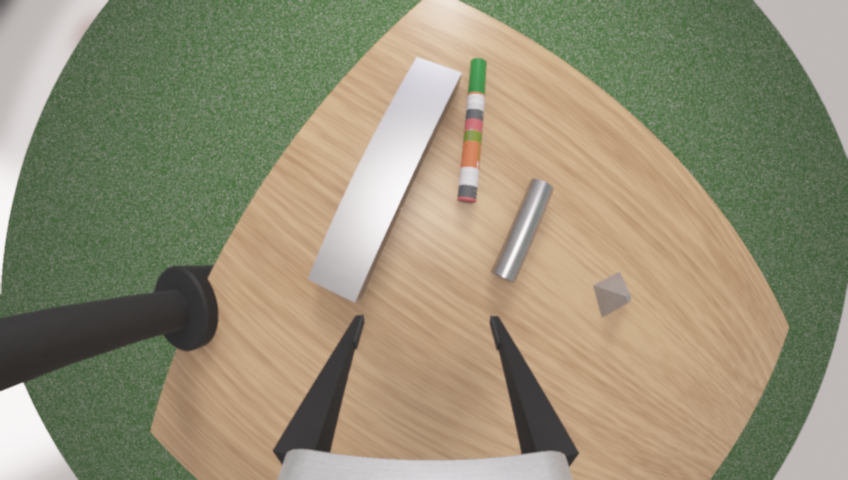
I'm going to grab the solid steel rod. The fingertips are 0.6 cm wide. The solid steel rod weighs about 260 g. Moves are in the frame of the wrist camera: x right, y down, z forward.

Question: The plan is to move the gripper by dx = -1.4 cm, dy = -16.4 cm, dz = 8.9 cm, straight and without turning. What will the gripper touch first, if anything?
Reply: The solid steel bar
